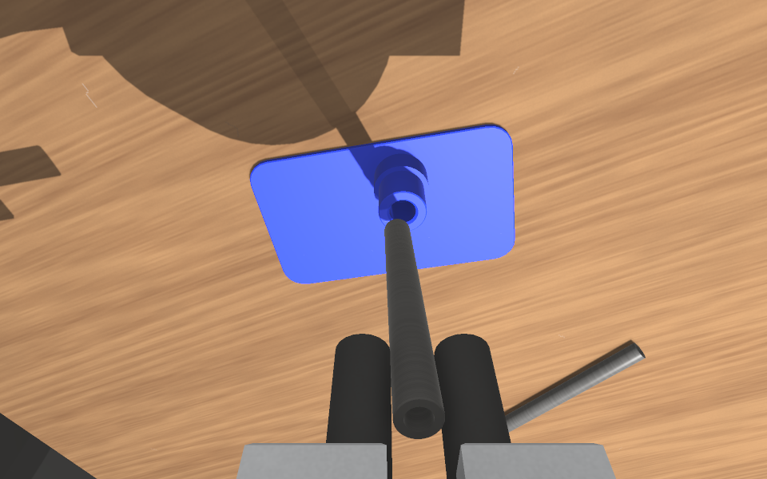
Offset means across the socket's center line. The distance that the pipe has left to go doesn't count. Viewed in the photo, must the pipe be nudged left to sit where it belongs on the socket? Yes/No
No
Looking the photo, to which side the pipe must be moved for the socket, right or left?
Right
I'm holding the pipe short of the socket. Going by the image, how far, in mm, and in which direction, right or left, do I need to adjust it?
2.4 mm, right
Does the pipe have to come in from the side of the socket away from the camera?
Yes
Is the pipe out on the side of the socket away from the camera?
Yes
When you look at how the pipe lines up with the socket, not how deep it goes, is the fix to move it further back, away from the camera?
No
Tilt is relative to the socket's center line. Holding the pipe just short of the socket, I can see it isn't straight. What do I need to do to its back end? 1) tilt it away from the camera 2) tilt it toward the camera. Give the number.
1
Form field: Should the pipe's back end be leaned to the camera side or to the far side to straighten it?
The back end should be leaned 15° to the far side.
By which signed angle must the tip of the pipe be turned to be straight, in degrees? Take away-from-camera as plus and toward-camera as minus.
-15°
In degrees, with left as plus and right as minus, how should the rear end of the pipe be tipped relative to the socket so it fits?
+2°
